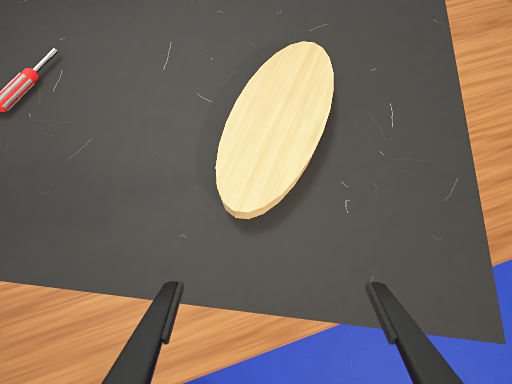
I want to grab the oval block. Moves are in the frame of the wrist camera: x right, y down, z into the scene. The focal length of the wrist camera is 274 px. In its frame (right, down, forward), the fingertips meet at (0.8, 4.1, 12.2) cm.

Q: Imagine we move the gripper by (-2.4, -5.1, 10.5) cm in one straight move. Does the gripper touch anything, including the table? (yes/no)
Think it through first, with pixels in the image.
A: Path of the gripper's tip: (274, 284) to (237, 180)
Height above the table: 9.4 cm to 1.2 cm
After 10.9 cm, a finger hits the oval block at (290, 183).
Answer: yes

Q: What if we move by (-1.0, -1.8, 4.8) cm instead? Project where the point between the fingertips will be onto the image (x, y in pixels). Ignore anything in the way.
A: (253, 230)

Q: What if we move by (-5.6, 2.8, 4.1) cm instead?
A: (176, 308)

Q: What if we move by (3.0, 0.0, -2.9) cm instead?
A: (367, 312)

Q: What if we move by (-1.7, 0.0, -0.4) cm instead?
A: (237, 287)

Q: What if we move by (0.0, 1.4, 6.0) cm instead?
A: (268, 274)

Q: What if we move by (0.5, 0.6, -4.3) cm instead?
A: (303, 357)

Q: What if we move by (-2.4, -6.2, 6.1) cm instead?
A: (233, 160)
